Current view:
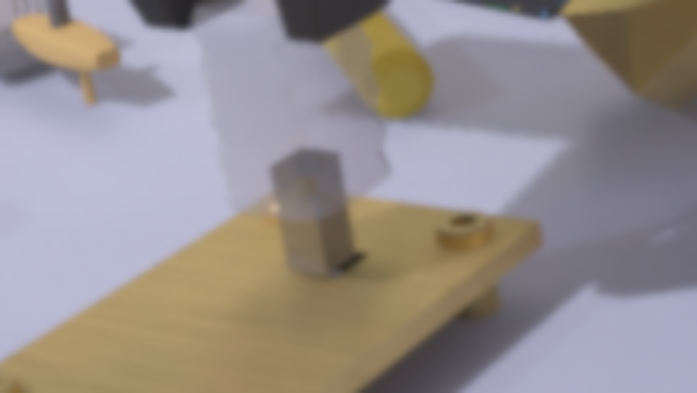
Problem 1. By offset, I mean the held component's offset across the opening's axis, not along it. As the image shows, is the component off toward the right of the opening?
No

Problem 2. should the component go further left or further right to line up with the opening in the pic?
further right
